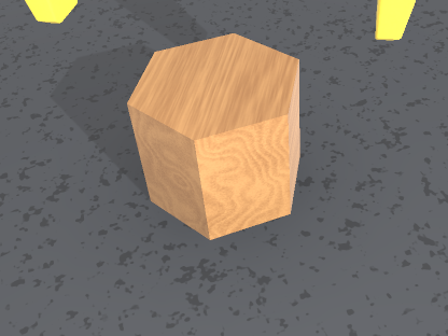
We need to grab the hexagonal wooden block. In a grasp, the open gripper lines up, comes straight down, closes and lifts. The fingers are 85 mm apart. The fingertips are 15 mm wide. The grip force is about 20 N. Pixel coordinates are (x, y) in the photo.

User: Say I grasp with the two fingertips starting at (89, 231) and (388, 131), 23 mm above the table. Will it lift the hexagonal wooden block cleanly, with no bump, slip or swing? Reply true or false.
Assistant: false
